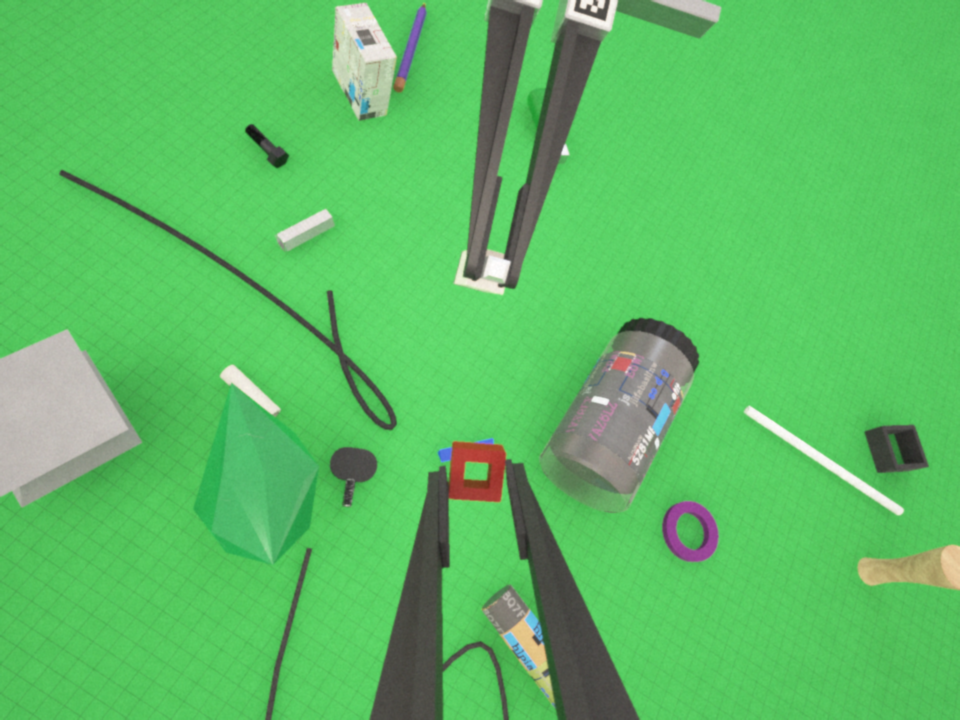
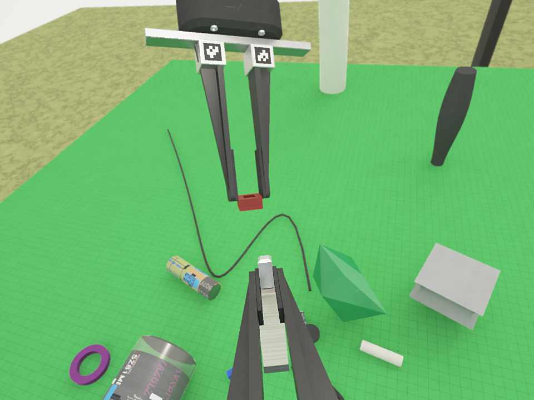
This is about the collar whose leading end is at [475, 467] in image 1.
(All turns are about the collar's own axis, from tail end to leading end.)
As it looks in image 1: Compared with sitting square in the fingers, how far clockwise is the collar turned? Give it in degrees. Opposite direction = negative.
+11
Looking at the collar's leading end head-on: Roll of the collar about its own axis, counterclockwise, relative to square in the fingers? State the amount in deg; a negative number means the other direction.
+11
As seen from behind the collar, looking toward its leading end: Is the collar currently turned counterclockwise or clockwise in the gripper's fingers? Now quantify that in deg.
Clockwise, 11 degrees
